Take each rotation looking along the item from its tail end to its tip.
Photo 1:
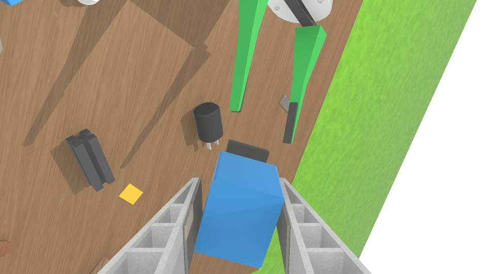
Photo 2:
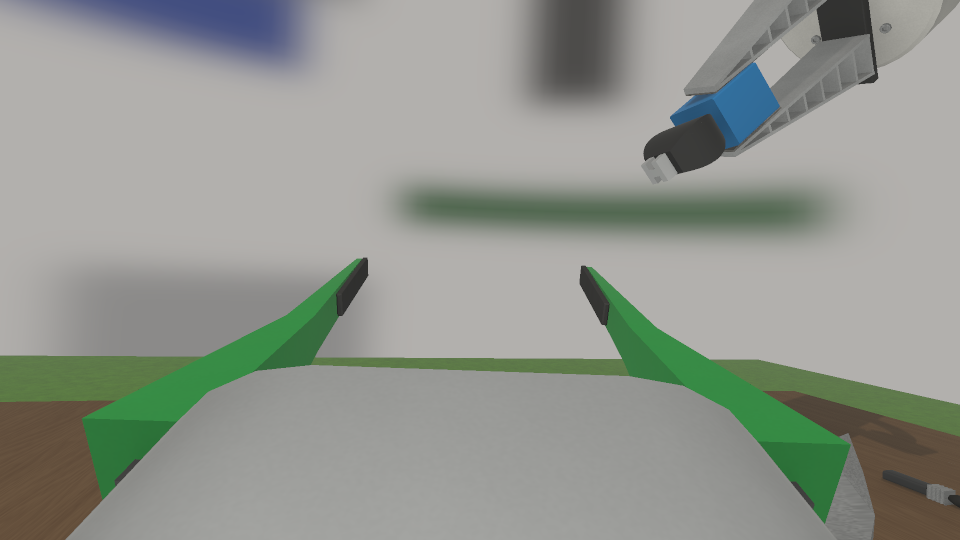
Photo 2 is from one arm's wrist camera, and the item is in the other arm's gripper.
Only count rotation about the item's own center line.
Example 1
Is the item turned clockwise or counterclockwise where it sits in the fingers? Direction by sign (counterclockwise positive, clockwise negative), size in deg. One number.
-16
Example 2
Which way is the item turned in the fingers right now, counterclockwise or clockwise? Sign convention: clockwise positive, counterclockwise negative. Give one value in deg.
16
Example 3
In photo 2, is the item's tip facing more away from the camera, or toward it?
toward
